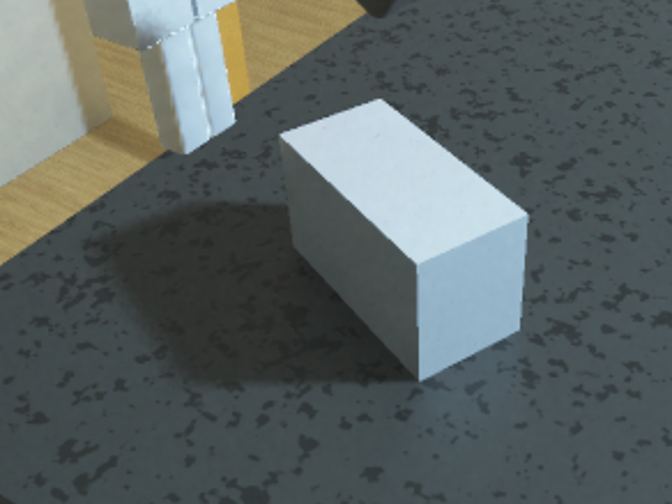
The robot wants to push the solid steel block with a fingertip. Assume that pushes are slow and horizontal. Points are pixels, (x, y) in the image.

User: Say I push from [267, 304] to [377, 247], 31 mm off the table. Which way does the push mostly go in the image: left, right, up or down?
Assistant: right

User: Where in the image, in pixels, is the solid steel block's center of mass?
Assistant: [398, 231]

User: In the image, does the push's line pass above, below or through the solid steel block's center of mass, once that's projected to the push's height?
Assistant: Through it

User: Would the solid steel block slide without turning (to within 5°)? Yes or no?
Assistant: Yes
